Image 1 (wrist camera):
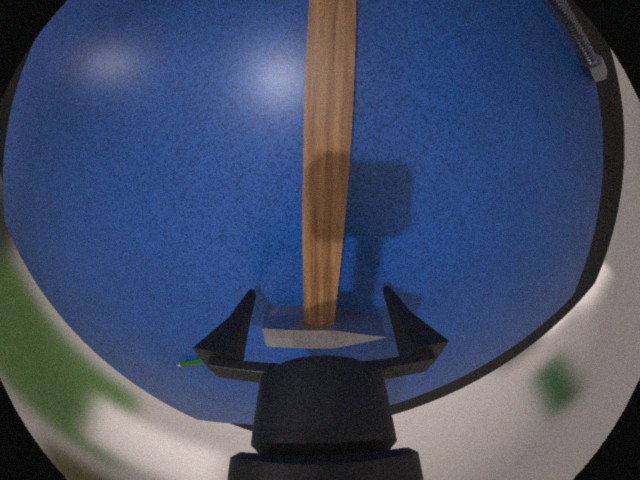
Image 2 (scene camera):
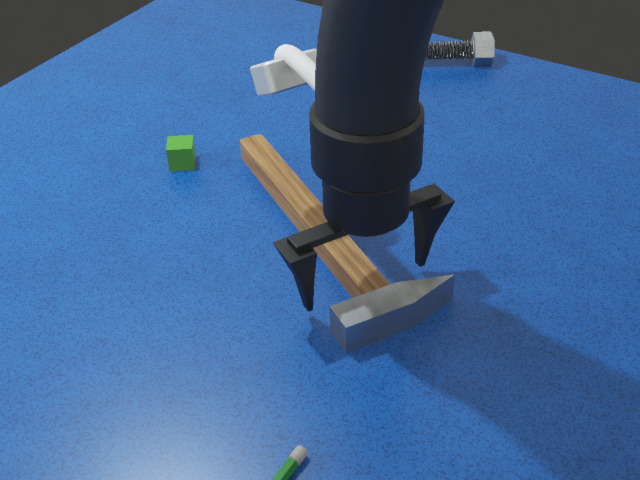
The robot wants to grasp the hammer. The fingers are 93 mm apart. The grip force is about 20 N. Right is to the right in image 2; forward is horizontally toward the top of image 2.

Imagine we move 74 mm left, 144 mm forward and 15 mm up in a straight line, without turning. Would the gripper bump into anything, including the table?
No.
